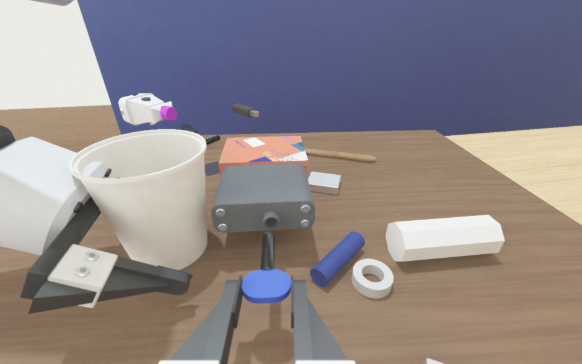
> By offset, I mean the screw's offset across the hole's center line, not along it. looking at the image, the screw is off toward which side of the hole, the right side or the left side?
the left side
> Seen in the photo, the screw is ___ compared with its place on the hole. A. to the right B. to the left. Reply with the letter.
B
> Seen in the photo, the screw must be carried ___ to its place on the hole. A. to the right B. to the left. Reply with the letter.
A
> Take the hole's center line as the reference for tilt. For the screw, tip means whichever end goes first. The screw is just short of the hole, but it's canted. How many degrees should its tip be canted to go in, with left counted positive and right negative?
+2°
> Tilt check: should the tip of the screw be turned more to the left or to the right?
left
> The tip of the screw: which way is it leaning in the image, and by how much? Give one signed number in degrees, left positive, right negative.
-2°
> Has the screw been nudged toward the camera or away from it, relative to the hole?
Away from it
